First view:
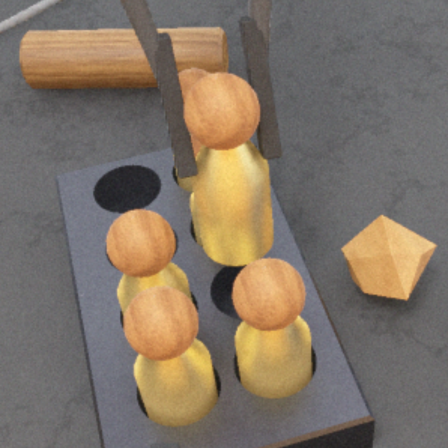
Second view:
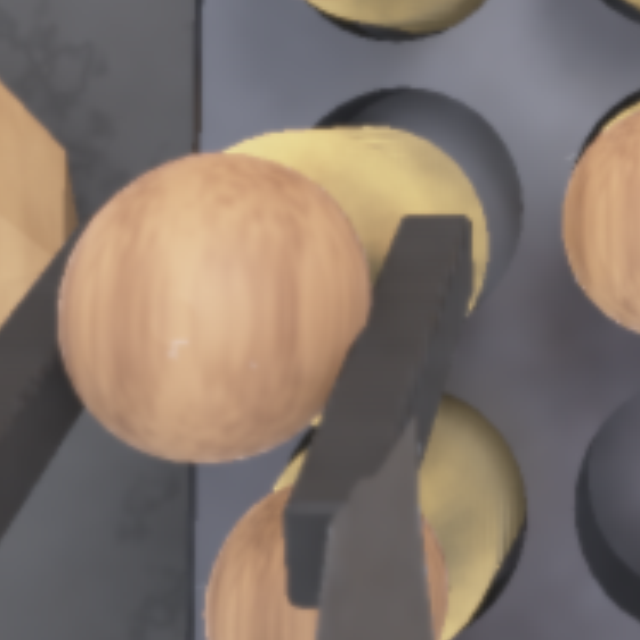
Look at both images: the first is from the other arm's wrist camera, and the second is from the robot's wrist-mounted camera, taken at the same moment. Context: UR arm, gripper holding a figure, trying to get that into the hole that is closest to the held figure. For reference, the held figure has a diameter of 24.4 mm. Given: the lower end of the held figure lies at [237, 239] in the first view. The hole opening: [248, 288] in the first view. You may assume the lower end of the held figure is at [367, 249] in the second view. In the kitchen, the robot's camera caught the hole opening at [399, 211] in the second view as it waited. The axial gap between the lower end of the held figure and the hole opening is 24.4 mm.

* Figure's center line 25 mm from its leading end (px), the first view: [231, 186]
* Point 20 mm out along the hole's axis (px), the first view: [244, 252]
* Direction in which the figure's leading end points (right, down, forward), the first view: [0.07, 0.65, 0.76]
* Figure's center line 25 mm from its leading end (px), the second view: [311, 270]
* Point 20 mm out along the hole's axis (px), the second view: [364, 221]
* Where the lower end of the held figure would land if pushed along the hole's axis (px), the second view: [410, 233]
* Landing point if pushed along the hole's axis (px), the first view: [243, 284]
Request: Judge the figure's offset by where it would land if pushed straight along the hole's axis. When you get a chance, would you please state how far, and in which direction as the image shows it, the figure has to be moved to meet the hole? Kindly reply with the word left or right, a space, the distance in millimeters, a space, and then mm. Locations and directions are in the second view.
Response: left 1.3 mm
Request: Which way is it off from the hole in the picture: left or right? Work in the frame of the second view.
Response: Right
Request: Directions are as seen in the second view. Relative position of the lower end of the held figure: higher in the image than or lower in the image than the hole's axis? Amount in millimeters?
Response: 2.4 mm lower
